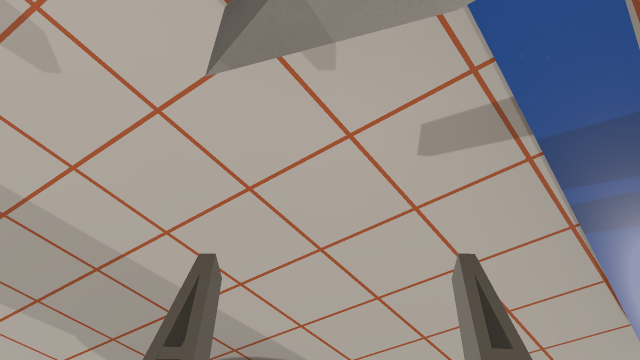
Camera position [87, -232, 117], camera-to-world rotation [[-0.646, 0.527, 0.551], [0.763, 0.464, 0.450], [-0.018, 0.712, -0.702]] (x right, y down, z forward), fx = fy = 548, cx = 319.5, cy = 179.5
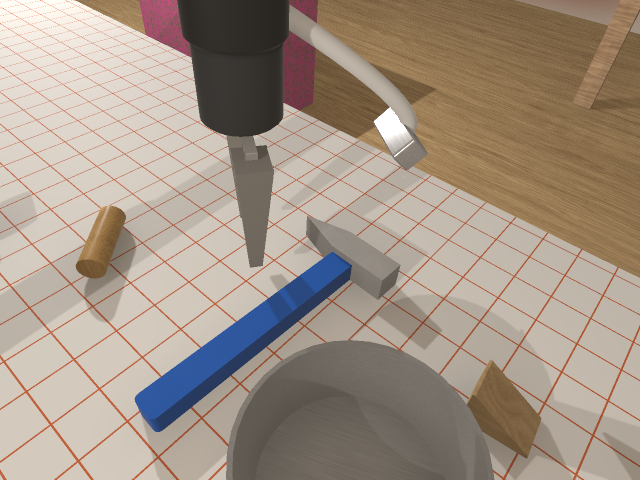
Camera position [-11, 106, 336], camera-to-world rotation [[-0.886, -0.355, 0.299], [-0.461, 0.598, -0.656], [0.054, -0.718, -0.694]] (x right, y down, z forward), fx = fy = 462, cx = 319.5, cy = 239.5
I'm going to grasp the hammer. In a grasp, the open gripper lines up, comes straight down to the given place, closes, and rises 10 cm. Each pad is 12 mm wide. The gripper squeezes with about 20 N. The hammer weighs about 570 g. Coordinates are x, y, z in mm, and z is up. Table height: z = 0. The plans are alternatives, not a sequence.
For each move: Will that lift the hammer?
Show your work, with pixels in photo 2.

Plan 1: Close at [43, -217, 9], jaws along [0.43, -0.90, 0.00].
Open fingertips: [408, 287] and [401, 240]
Their height above the table: 9 mm
Way in: clear.
Between the pads: nothing. They close 4 mm to the side of it.
Answer: No

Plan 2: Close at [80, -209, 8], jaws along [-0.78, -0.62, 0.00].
Open fingertips: [336, 258] and [398, 251]
Their height above the table: 8 mm
Way in: a finger hits the hammer at [334, 247].
Answer: No
